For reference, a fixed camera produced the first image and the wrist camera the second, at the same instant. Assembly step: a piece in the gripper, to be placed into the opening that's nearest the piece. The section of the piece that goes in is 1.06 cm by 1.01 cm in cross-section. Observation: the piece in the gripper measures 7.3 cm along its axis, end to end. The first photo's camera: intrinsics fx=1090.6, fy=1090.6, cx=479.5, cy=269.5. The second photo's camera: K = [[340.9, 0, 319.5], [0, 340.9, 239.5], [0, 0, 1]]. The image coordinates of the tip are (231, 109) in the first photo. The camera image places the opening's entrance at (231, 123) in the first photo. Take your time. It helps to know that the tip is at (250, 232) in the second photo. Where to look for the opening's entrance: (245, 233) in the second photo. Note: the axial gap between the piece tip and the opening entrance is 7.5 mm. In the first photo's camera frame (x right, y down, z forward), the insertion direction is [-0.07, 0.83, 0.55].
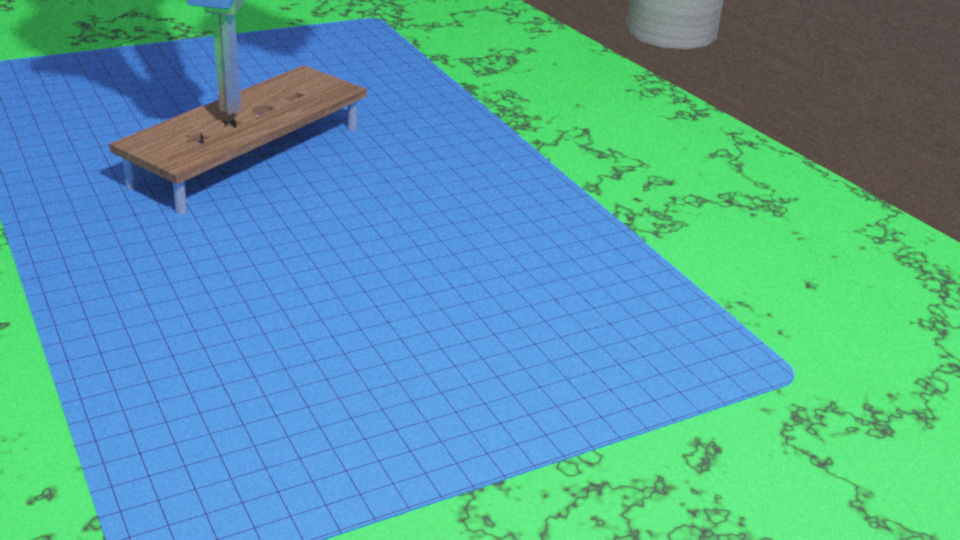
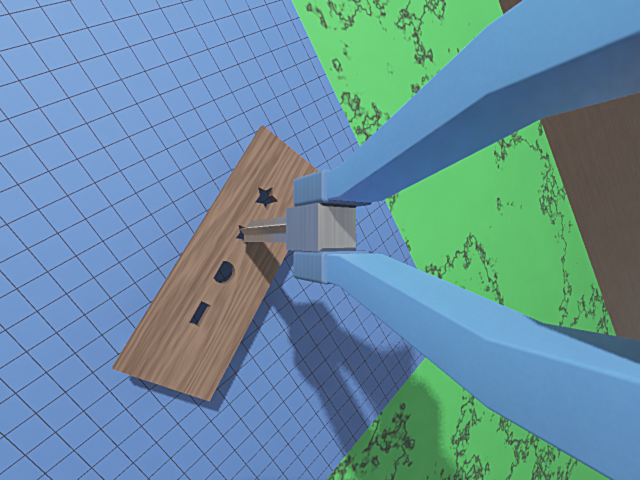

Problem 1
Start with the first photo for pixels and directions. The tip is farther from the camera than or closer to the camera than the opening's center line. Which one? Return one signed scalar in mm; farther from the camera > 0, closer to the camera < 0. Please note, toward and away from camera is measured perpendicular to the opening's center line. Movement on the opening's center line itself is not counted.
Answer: -0.6
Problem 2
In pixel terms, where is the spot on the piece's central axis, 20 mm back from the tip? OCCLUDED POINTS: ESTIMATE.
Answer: (228, 71)
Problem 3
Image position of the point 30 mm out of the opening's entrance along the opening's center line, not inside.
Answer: (227, 65)
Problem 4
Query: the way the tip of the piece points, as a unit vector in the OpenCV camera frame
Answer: [-0.06, 0.83, 0.55]
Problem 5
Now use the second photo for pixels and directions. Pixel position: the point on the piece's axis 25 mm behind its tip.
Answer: (272, 231)
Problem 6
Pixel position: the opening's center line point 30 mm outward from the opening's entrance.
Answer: (270, 232)
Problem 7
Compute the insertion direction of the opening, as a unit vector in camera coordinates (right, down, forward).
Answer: [-0.53, 0.00, 0.85]
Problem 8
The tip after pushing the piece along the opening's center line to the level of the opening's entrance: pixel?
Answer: (244, 232)
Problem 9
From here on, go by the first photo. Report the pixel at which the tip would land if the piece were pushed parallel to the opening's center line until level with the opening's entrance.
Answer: (232, 124)
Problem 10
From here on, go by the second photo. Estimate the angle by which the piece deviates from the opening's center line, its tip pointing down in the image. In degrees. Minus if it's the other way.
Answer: 0
